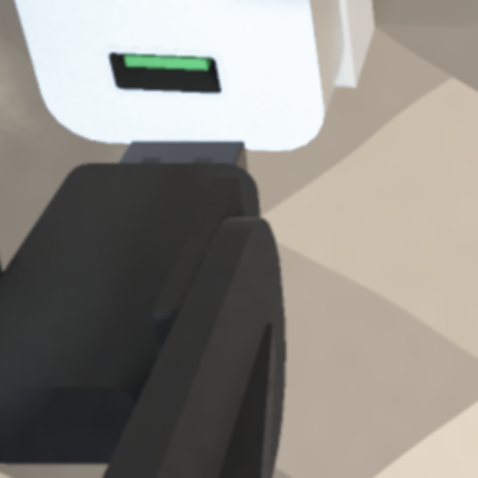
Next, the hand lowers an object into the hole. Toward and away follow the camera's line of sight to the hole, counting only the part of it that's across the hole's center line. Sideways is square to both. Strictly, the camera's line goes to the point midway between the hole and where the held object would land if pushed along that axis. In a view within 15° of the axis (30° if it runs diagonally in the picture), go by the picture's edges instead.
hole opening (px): (165, 73)
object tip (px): (190, 159)
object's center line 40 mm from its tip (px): (89, 359)
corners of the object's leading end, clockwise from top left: (130, 139), (245, 139), (249, 178), (136, 178)
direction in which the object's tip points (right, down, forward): [0.00, -0.47, 0.89]
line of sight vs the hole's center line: 40 deg
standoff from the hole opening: 18.1 mm
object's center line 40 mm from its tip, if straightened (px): (65, 447)
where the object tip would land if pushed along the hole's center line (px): (232, 61)

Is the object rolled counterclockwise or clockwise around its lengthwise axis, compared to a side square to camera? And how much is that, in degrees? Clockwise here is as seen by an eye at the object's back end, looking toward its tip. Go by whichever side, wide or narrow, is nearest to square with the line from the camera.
counterclockwise, 30 deg

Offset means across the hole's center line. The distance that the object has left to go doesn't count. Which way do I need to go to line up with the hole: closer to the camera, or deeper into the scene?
Deeper into the scene.

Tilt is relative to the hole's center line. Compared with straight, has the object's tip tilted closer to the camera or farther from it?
Farther from the camera.

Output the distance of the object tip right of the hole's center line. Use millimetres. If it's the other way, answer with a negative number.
6.3

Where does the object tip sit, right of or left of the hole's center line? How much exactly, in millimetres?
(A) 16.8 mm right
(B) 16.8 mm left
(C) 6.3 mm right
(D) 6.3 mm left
C
